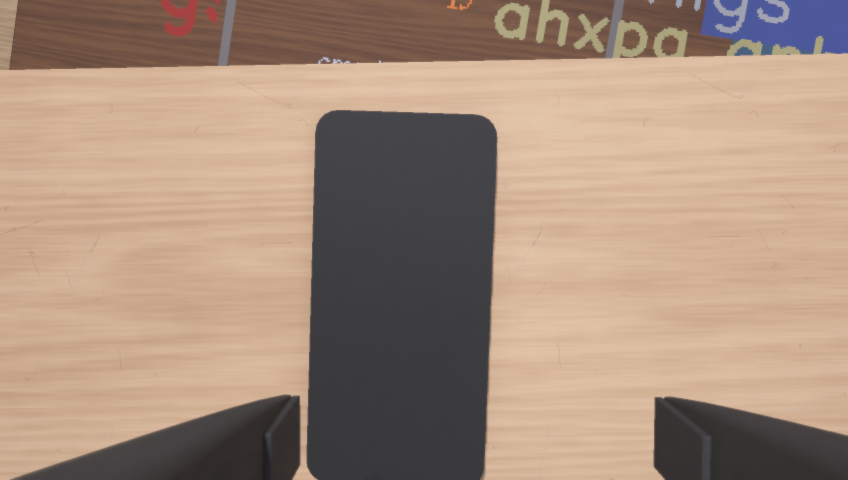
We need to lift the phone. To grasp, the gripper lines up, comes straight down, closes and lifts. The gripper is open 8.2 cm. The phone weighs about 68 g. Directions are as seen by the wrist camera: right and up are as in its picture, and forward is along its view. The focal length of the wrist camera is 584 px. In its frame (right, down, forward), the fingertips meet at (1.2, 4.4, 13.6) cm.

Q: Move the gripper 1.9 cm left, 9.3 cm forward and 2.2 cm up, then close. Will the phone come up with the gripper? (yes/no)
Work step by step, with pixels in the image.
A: Open fingertips: (302, 297) and (511, 298)
Their height above the table: 0.3 cm
Way in: clear.
The fingers overlap it by 0.6 cm from their tips.
Width at the pads: 6.8 cm
Once gripped, the pads press on it head-on.
Weight: about 68 g
Center of mass: (401, 299), 0.1 cm horizontally from the middle of where it's gripped
The pads can hold that.
Answer: yes

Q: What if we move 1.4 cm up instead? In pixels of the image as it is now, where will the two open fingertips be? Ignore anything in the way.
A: (300, 369) and (653, 371)

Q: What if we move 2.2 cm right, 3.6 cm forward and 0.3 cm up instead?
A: (401, 380) and (680, 381)

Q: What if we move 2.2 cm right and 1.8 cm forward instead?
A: (398, 407) and (711, 409)

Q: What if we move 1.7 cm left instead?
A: (226, 429) and (578, 431)

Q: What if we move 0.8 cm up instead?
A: (300, 393) and (653, 395)

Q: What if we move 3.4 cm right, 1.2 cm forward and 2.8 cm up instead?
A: (446, 302) and (772, 303)
